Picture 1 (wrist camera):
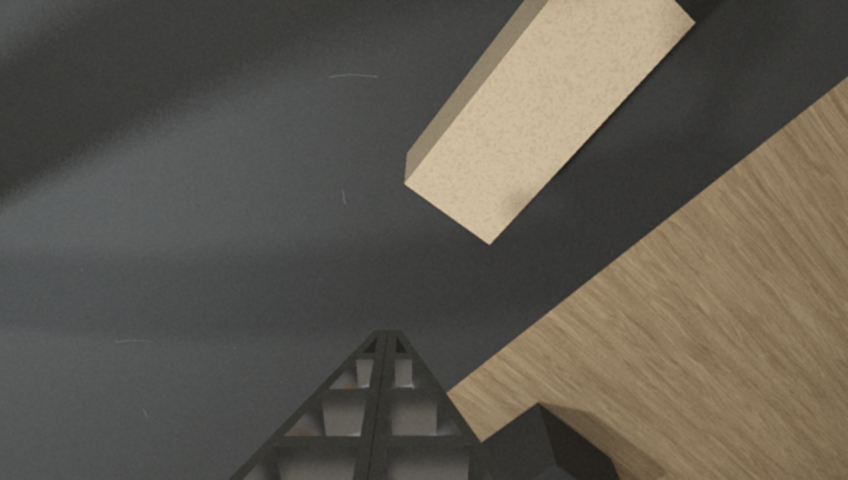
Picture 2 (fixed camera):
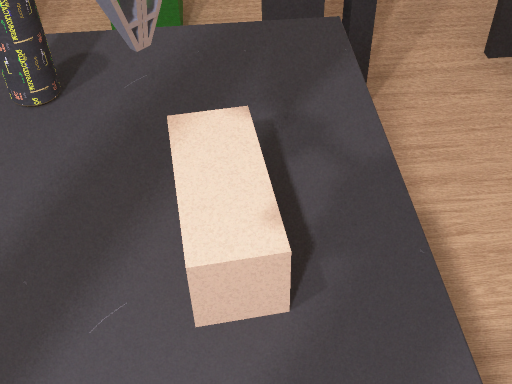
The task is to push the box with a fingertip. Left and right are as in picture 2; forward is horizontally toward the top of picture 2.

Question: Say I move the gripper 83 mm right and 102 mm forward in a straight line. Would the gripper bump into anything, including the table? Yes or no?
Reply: No
